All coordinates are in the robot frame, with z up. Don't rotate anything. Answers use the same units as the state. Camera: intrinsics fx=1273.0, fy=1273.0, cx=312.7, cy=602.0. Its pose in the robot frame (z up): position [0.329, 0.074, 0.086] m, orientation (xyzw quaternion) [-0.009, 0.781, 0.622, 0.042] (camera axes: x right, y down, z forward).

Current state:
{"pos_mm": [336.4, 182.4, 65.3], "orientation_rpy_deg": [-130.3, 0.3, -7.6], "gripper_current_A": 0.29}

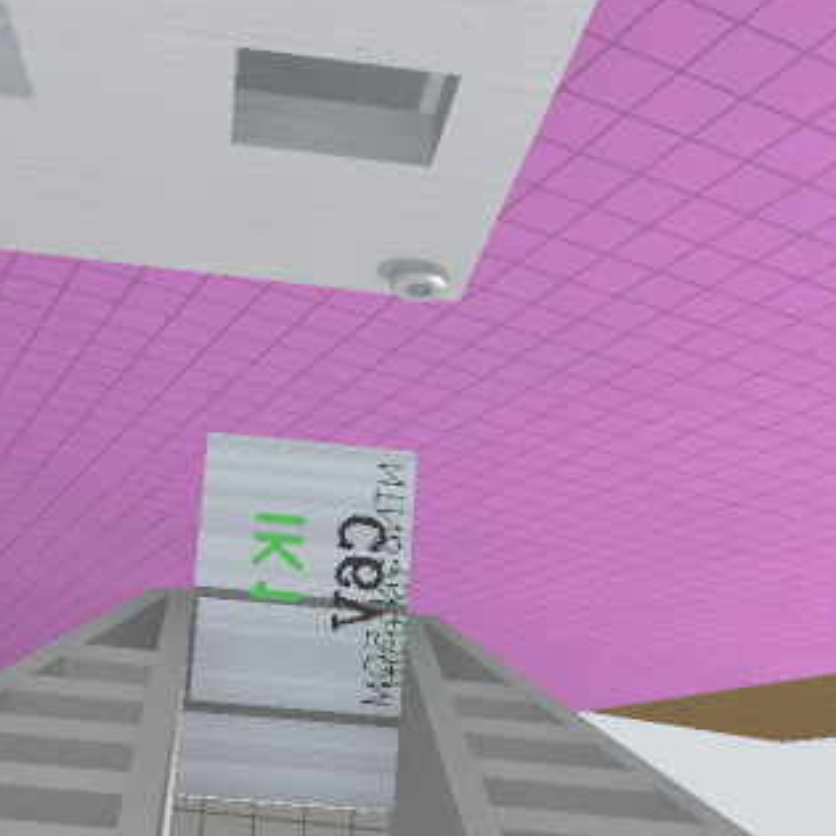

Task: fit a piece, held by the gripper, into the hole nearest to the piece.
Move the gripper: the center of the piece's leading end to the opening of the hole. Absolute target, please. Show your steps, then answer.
Now at [336.4, 182.4, 65.3]
Move by [-0.6, -3.6, -31.4]
x: 336.4 - 0.6 = 335.8
y: 182.4 - 3.6 = 178.8
z: 65.3 - 31.4 = 33.9
Answer: [335.8, 178.8, 33.9]

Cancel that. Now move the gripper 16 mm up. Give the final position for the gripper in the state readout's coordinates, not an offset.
[336.4, 182.4, 81.3]
